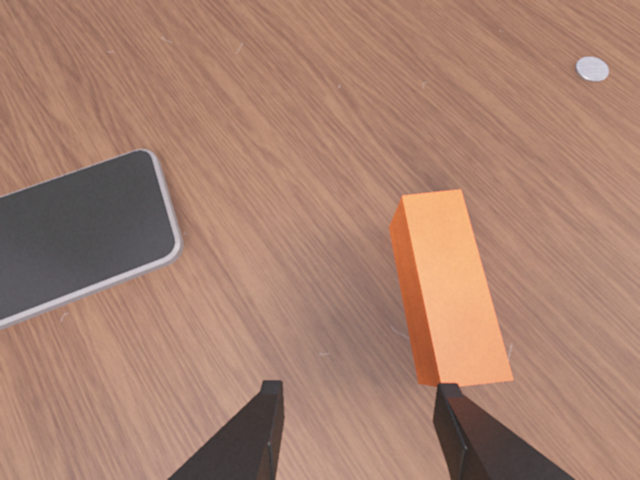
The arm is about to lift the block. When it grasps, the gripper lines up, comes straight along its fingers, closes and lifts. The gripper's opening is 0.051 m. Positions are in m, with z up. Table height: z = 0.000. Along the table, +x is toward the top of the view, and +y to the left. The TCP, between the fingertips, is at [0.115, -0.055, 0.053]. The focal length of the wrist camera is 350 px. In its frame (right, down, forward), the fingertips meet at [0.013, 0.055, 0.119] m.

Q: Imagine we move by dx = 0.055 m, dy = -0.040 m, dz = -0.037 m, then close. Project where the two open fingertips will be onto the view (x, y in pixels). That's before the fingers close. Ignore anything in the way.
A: [377, 271] and [482, 272]

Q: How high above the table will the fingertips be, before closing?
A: 0.016 m

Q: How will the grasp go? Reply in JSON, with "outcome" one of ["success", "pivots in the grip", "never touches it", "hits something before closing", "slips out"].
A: {"outcome": "success"}
